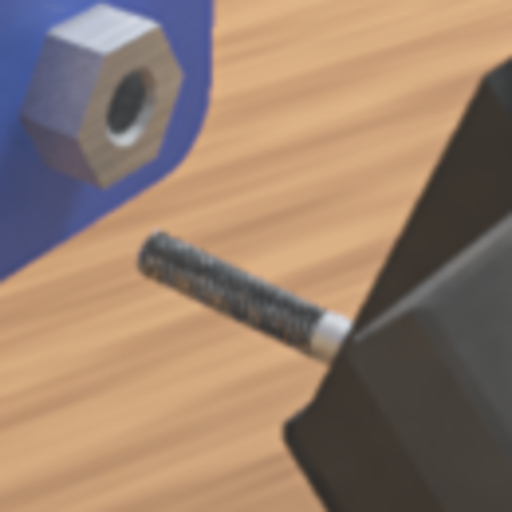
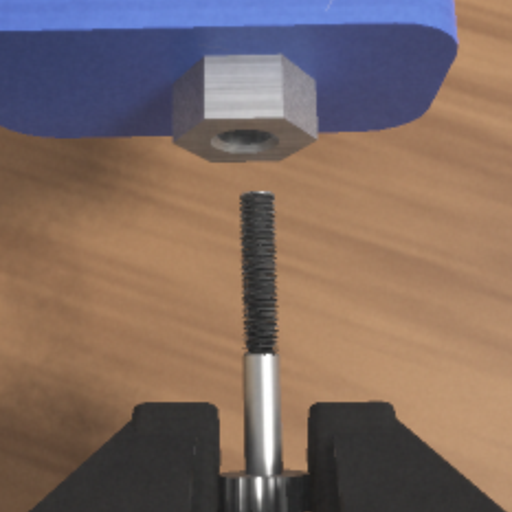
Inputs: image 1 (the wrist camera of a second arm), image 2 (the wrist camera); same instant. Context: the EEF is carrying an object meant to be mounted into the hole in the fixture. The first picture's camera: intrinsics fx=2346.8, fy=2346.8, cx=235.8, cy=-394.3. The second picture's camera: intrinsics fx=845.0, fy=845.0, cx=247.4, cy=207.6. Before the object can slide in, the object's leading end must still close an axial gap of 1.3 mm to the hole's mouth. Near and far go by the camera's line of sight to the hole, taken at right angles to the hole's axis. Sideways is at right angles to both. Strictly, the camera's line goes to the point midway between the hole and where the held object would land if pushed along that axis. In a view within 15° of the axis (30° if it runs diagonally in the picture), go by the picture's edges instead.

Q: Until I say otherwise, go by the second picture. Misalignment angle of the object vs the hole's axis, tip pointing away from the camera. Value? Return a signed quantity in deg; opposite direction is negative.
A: -3
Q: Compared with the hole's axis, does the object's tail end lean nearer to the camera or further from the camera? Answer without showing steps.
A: Further
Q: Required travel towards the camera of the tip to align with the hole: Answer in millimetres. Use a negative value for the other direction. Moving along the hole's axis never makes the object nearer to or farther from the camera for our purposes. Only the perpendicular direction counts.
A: 13
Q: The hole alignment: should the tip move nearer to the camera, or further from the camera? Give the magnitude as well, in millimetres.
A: 13 mm nearer
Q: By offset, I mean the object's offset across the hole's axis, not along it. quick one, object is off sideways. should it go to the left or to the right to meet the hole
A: to the left
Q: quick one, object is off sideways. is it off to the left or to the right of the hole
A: to the right
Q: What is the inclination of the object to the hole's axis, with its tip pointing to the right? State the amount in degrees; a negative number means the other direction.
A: 0
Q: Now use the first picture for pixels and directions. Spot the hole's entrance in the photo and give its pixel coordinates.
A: [131, 106]
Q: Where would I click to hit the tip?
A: [150, 252]
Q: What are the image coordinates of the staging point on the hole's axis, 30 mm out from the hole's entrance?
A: [454, 228]
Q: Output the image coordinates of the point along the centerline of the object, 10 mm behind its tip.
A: [249, 300]
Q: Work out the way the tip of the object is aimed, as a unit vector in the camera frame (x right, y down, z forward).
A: [-0.81, -0.23, 0.54]
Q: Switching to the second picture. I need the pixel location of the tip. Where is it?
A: [257, 194]
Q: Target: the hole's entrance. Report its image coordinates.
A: [245, 141]
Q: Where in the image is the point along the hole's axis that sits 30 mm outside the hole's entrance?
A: [251, 477]
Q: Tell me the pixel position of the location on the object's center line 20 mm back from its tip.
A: [261, 383]
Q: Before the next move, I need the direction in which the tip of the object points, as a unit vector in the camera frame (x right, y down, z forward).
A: [-0.02, -0.98, 0.21]
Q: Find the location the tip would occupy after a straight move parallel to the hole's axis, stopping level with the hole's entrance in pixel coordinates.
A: [257, 183]
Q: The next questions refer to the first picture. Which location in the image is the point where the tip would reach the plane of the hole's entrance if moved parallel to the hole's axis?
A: [137, 246]
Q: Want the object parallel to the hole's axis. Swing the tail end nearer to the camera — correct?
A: Yes
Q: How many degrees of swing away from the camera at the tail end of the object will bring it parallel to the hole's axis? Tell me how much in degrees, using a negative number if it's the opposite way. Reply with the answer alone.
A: -2
